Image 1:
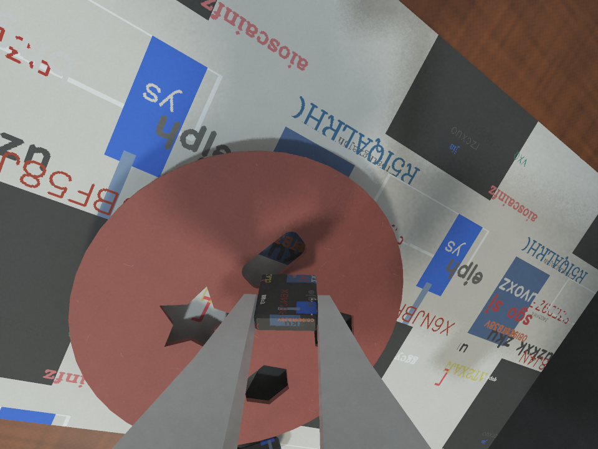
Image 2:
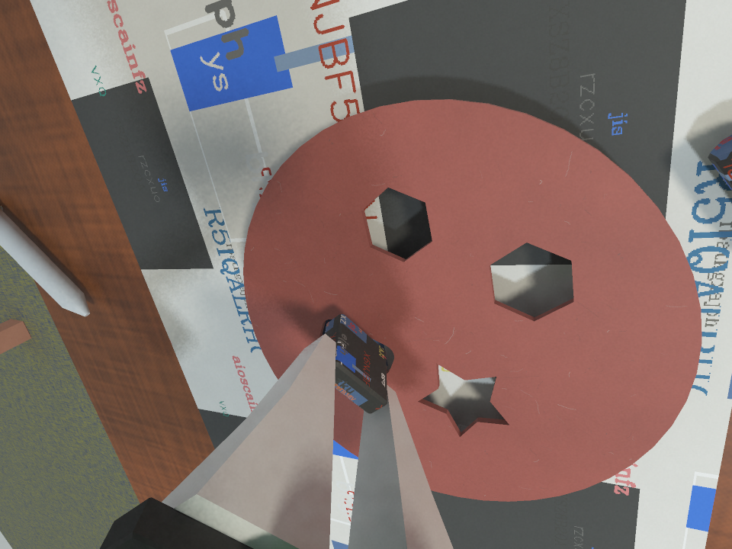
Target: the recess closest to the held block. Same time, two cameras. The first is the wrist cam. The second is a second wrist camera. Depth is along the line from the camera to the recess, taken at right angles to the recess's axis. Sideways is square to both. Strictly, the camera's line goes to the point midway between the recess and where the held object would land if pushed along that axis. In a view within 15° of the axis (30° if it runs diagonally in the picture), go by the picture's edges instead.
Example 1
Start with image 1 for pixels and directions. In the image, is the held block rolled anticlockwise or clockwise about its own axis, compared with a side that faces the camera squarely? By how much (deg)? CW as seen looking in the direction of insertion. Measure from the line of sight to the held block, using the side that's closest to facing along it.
anticlockwise, 4°

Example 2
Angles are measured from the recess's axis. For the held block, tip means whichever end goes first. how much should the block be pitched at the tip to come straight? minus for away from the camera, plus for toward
-5°

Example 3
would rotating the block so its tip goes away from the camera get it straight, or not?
yes

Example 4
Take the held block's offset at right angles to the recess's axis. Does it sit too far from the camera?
Yes.

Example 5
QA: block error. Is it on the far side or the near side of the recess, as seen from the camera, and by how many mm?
Far side, 9.7 mm

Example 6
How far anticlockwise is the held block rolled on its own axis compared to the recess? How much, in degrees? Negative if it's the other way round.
-33
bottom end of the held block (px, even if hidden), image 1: (289, 280)
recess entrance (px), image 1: (274, 260)
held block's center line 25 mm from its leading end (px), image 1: (285, 322)
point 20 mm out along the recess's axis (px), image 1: (285, 280)
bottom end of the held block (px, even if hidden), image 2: (356, 337)
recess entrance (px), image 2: (355, 347)
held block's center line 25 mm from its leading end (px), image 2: (353, 388)
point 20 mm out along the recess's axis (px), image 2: (333, 378)
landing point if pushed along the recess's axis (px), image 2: (362, 329)
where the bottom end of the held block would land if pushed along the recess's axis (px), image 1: (285, 274)

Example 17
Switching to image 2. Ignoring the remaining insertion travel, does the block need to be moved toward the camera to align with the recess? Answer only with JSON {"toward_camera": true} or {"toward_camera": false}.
{"toward_camera": false}
